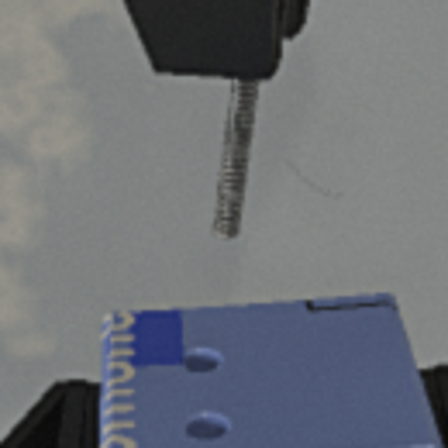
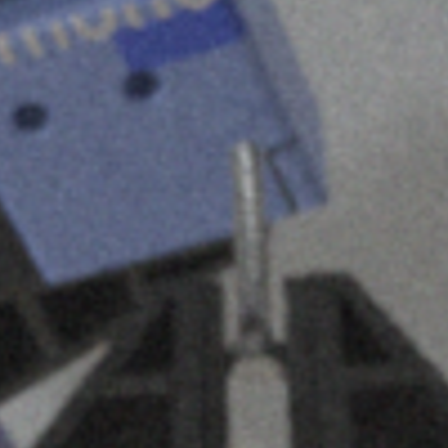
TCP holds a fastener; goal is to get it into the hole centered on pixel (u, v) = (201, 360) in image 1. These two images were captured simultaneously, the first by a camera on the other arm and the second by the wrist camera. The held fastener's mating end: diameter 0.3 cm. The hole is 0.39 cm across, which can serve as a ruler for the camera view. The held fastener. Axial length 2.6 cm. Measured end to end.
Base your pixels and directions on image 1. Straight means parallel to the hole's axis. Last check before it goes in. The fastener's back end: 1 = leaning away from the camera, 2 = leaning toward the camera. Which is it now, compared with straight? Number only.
2
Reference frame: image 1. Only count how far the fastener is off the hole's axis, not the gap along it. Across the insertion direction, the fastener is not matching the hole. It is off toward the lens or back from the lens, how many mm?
Back from the lens, 9 mm.
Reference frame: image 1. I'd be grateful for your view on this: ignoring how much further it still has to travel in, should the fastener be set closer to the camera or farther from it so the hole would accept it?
closer
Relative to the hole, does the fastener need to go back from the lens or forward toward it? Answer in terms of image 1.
Forward toward the lens, 9 mm.
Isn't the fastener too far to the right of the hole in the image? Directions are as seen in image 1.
Yes
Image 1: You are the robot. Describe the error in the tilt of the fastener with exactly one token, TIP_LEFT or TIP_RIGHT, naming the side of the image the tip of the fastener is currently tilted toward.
TIP_LEFT
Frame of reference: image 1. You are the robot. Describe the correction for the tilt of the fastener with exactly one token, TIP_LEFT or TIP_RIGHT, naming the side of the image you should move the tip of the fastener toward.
TIP_RIGHT
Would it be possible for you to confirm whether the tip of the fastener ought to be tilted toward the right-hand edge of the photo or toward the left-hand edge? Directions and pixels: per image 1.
It ought to be tilted toward the right-hand edge.
